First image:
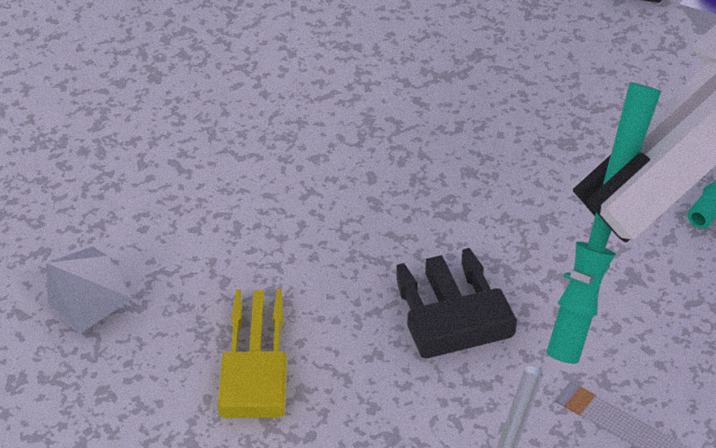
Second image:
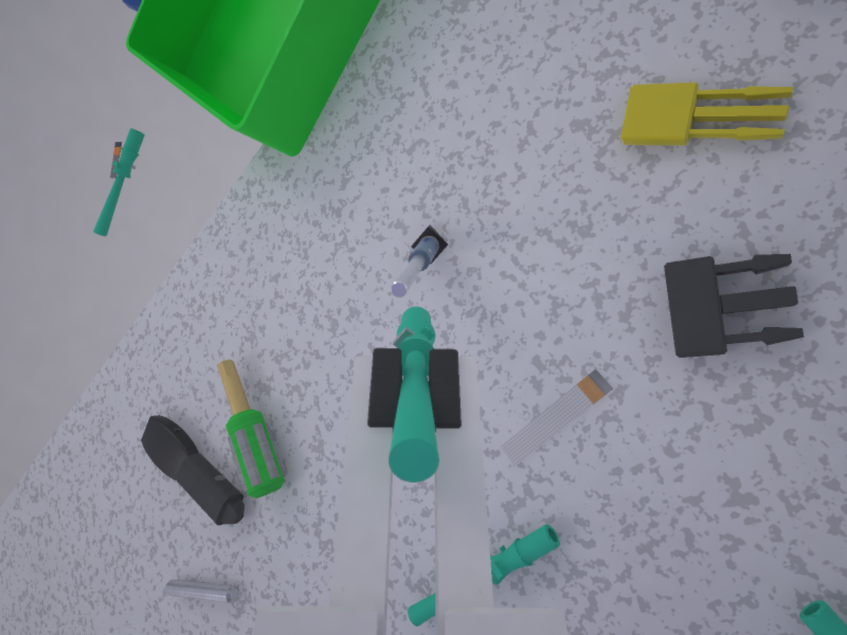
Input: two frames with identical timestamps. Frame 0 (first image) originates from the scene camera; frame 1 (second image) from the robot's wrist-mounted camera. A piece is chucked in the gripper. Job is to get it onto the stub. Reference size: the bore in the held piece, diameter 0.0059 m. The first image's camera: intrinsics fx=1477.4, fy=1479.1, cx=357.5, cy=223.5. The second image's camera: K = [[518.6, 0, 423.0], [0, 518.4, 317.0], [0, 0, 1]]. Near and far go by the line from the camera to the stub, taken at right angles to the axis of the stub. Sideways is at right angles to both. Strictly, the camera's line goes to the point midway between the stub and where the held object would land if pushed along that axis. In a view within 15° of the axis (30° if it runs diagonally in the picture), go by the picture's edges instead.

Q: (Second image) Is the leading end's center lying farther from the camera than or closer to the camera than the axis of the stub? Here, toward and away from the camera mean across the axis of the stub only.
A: Farther
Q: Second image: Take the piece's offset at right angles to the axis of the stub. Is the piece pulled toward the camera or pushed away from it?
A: pushed
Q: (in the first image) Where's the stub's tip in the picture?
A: [534, 370]
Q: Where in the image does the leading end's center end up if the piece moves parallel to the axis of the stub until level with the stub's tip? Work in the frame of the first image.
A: [559, 366]
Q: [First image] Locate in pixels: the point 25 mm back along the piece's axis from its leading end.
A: [588, 273]
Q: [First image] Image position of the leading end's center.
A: [562, 357]
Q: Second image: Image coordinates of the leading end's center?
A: [416, 320]
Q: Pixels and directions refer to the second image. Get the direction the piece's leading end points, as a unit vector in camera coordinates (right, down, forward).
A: [-0.01, -0.31, 0.95]
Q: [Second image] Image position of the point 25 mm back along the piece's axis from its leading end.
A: [415, 349]
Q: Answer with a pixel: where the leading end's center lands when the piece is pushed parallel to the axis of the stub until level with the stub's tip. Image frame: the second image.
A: [417, 317]
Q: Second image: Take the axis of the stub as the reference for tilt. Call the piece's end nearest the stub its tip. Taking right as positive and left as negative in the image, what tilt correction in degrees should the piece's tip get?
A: 7°
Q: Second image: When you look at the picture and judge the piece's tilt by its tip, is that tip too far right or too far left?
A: The tip is too far left.
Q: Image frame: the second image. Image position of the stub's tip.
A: [398, 289]
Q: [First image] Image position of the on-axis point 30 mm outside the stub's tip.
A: [569, 272]
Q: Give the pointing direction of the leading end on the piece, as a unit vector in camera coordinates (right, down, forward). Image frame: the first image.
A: [-0.26, 0.95, 0.20]
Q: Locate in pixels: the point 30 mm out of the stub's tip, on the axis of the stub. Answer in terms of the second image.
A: [379, 317]
